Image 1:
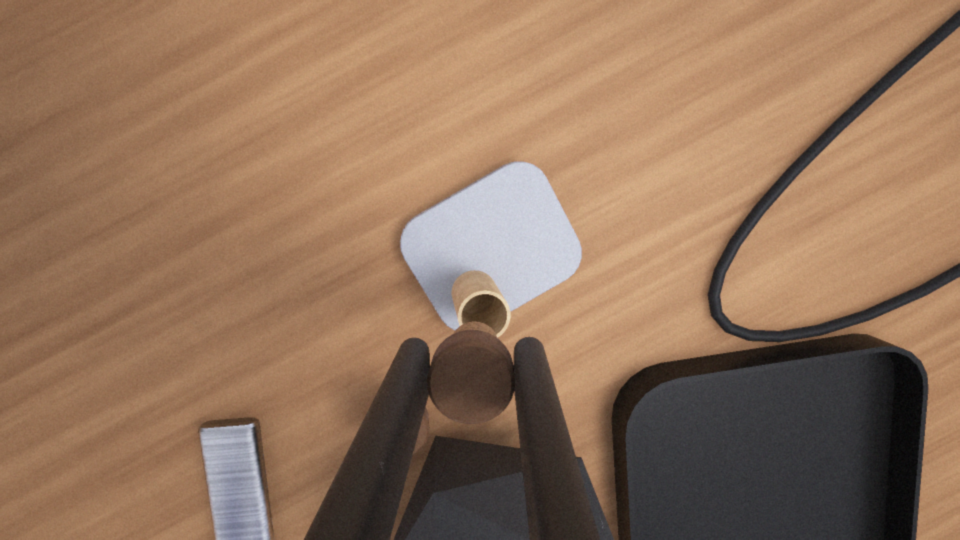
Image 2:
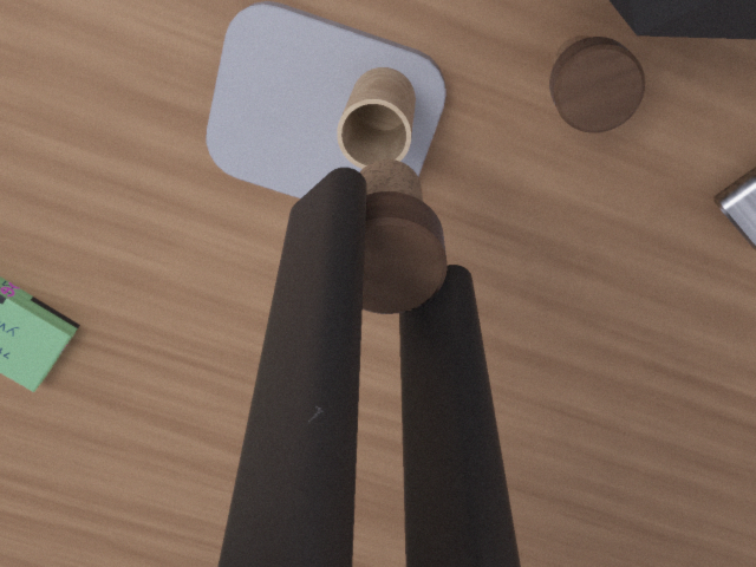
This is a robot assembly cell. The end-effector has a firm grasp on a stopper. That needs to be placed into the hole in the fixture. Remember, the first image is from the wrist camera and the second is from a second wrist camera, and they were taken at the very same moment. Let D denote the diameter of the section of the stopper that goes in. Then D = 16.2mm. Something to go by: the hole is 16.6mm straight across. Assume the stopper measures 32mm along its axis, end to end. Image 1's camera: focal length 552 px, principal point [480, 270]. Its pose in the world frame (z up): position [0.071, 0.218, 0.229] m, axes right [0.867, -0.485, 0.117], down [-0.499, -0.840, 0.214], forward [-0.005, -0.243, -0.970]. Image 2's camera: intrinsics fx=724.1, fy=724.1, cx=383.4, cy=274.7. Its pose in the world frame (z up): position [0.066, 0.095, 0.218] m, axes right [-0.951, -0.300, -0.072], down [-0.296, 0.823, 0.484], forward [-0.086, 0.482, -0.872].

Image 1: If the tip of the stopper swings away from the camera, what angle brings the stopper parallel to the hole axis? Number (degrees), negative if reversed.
-4
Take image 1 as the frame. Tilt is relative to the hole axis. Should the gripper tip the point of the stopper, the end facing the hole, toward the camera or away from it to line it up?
Toward the camera
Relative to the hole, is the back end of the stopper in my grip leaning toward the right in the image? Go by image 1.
No
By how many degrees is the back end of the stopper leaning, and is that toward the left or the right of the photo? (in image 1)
7°, toward the left.
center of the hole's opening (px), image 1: [484, 316]
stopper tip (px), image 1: [474, 345]
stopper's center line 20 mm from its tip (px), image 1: [472, 368]
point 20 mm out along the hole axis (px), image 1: [492, 334]
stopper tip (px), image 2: [387, 189]
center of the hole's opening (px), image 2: [373, 135]
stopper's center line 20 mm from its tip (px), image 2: [387, 238]
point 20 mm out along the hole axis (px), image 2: [366, 163]
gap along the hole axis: 26 mm
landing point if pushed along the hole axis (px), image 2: [394, 151]
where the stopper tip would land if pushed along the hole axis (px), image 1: [466, 319]
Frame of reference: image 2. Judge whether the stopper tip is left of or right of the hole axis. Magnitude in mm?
6 mm right
